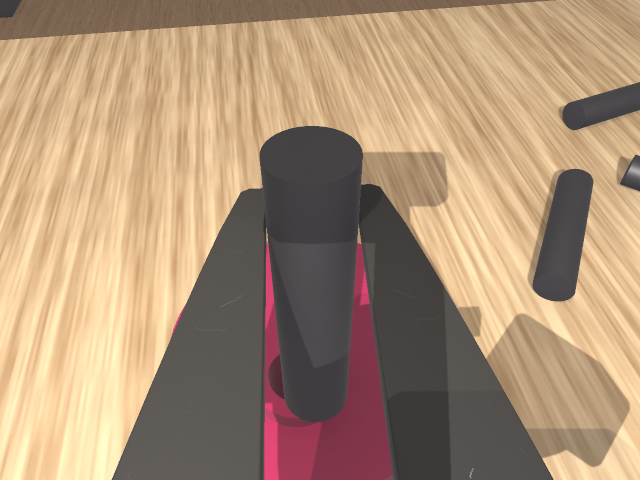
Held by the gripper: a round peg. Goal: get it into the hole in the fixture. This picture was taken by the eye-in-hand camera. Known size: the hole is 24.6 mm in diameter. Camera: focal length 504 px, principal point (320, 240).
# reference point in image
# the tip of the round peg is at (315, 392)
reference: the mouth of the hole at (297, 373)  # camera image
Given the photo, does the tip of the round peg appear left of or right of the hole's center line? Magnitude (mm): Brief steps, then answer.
Bottom at (315, 392), hole at (297, 373)
Gap along the axis ≈ 11.9 mm
Pushed straight in, it lands at (315, 405)
Its miss has a component of 17.1 px right
Scale that way ≈ 2.44 px/mm
Offset = 17.1 / 2.44 = 7.0 mm
Answer: 7.0 mm right
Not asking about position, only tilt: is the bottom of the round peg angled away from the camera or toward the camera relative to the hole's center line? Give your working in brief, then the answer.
If it were straight, the round peg would be seen about 26° from end-on
It's seen about 30° from end-on
Its upper end leans 30 - 26 = 4° away from the camera, so its bottom points toward the camera
Answer: toward
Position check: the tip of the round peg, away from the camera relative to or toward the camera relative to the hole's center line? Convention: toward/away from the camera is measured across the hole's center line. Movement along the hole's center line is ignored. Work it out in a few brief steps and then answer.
Bottom at (315, 392), hole at (297, 373)
Gap along the axis ≈ 11.9 mm
Pushed straight in, it lands at (315, 405)
Its miss has a component of 32.6 px toward the camera
Scale that way ≈ 2.29 px/mm
Offset = 32.6 / 2.29 = 14.2 mm
Answer: toward
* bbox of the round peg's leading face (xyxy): [284, 364, 347, 421]
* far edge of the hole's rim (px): (296, 348)
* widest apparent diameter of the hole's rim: 59 px
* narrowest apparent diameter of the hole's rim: 53 px
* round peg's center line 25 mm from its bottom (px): (314, 355)
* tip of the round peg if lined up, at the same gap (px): (296, 359)
